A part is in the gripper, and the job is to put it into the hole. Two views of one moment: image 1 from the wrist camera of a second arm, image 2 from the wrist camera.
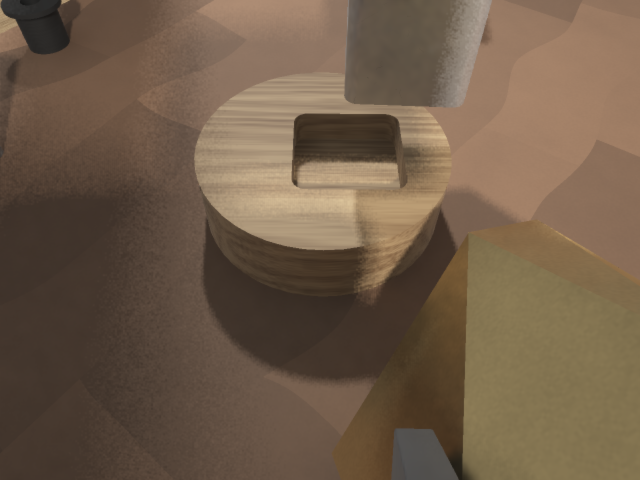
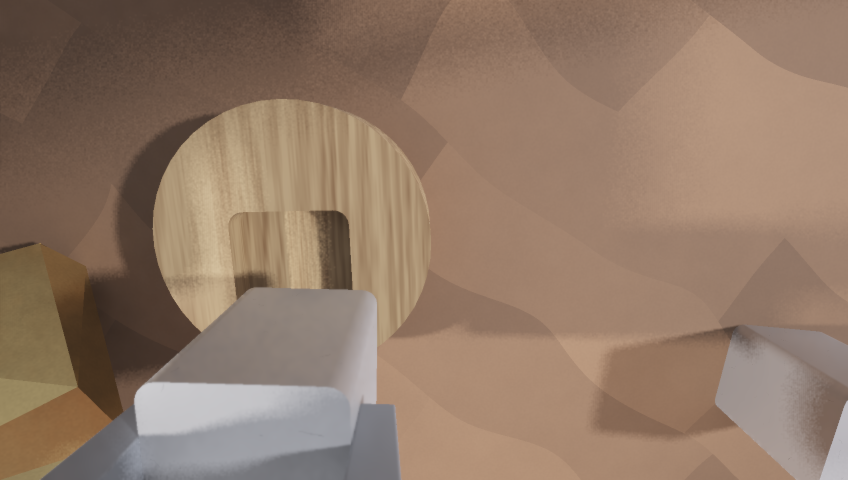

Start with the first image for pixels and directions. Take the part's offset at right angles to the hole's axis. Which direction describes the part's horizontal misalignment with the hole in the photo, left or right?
Right
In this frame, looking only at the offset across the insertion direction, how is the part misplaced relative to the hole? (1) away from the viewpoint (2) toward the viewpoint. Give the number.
1
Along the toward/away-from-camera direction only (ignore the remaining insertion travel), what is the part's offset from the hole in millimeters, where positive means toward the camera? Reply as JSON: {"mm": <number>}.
{"mm": -11}
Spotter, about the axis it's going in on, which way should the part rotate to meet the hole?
Counterclockwise
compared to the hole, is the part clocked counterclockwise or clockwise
clockwise
